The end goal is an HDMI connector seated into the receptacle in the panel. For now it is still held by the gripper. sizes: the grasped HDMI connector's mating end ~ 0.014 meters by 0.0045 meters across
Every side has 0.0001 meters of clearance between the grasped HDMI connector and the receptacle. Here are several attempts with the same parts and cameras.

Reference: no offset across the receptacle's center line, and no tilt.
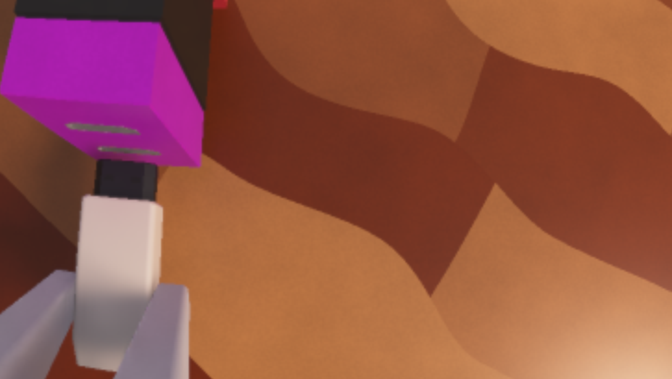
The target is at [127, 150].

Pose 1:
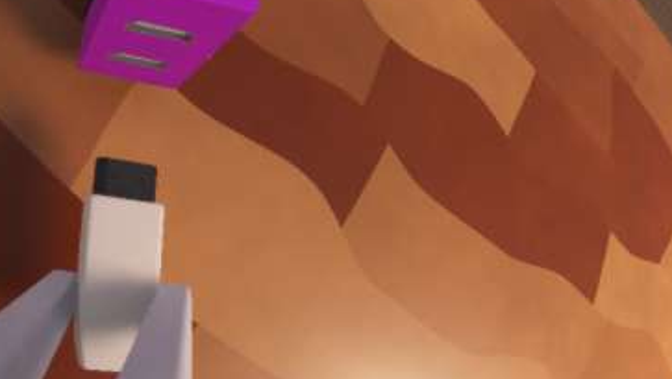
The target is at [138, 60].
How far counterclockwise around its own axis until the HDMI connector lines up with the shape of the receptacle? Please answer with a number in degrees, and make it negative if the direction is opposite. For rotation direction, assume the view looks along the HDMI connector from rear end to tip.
0
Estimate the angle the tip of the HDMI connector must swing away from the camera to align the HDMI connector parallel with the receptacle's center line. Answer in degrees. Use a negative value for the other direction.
0

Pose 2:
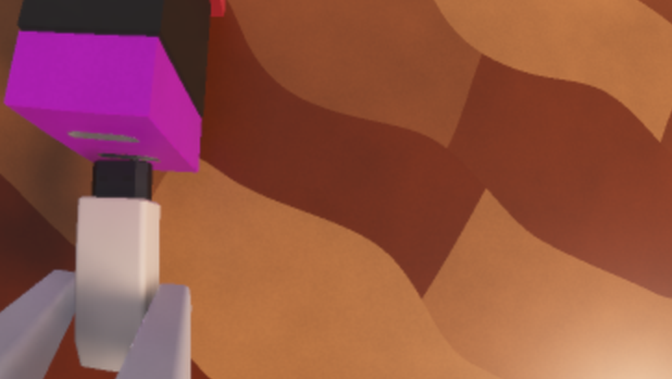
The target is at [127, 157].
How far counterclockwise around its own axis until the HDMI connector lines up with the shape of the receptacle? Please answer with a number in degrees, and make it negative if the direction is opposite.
-11

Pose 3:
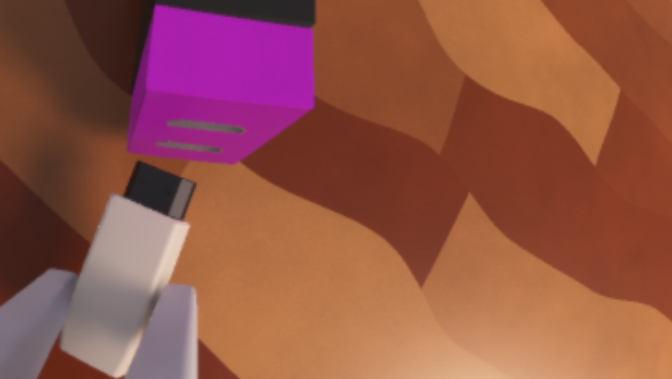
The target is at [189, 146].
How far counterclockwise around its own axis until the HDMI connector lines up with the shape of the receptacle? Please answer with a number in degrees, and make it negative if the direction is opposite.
-25
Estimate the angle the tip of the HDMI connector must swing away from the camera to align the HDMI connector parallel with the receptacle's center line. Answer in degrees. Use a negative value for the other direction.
9

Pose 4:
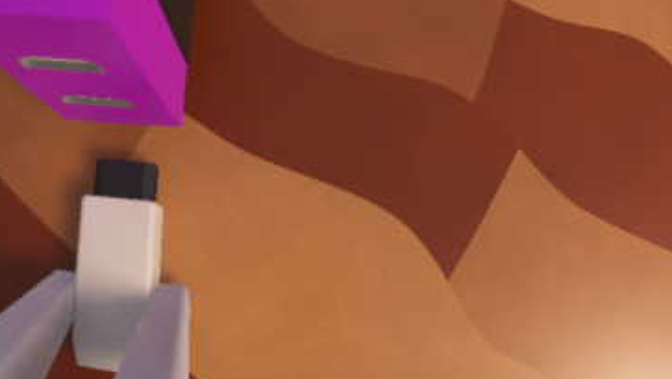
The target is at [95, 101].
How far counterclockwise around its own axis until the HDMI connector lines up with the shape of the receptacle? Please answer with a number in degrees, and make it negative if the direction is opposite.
0
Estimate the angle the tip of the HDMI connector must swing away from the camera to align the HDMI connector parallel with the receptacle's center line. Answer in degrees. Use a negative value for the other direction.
0

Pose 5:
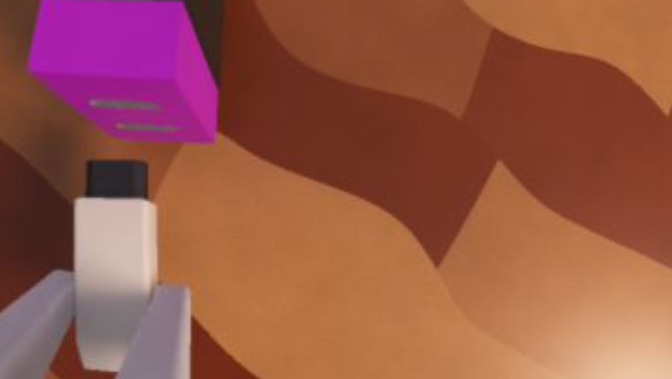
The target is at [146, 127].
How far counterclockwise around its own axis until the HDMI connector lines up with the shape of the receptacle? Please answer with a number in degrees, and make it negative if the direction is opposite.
0

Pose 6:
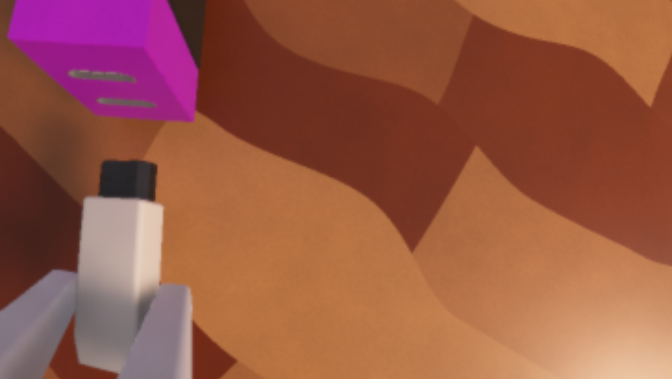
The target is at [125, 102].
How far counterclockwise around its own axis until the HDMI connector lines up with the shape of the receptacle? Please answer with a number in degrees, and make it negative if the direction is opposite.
-21
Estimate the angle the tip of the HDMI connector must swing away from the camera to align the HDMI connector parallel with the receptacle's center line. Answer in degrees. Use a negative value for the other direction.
-1

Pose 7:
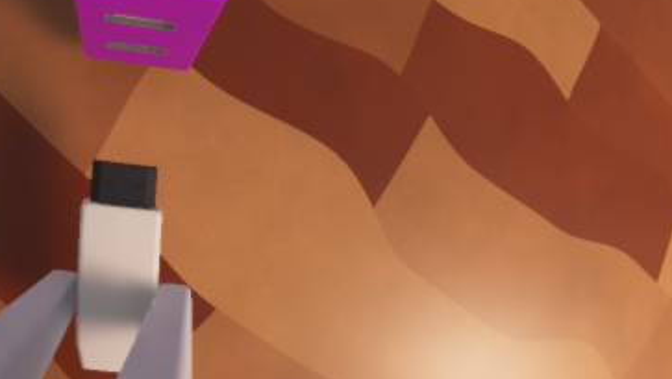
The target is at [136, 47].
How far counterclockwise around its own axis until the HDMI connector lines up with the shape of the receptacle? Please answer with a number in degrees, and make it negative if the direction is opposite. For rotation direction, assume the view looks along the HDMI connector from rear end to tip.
-2
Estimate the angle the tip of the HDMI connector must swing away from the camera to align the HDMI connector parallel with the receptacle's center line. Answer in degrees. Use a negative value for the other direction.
8
